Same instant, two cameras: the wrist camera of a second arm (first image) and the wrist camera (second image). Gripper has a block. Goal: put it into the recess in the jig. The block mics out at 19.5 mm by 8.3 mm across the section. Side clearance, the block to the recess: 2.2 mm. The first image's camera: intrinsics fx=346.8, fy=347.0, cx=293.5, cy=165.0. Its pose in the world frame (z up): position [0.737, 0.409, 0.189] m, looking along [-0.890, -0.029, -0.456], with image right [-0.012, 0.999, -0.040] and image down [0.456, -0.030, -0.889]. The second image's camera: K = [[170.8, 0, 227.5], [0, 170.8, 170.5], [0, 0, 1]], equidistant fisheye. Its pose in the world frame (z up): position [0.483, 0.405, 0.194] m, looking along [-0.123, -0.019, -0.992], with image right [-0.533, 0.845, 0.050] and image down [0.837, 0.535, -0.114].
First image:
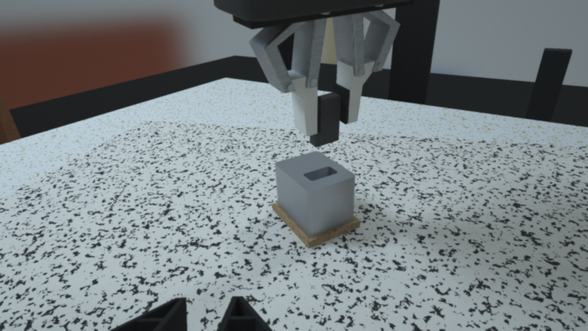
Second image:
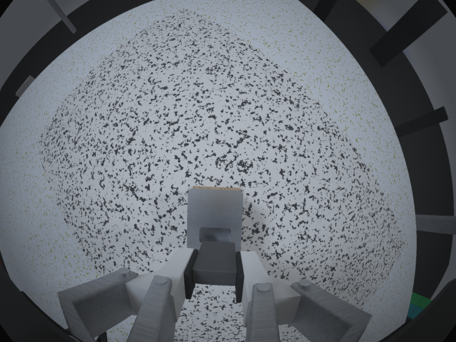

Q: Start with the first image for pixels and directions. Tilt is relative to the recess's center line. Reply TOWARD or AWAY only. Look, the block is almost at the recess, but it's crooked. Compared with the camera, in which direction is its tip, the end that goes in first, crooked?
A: AWAY
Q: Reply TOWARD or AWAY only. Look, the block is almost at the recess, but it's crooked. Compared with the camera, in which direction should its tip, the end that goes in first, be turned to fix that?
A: TOWARD
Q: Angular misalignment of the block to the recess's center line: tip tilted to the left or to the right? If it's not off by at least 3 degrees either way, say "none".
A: none
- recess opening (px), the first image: (320,173)
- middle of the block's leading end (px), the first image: (324,141)
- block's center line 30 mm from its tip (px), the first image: (325,101)
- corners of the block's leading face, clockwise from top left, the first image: (310,143), (332,136), (338,140), (315,147)
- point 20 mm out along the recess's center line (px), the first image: (320,148)
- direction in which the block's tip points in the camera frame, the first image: [0.03, 0.83, 0.55]
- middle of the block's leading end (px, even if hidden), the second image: (218,247)
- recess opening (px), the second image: (215,235)
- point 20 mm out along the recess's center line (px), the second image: (214,243)
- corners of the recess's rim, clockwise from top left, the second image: (199,227), (231,228), (230,244), (199,242)
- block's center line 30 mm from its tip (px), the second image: (214,274)
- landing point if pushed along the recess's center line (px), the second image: (218,237)
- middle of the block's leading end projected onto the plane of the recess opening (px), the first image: (324,172)
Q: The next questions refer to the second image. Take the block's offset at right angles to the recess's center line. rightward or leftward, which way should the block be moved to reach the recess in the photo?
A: leftward
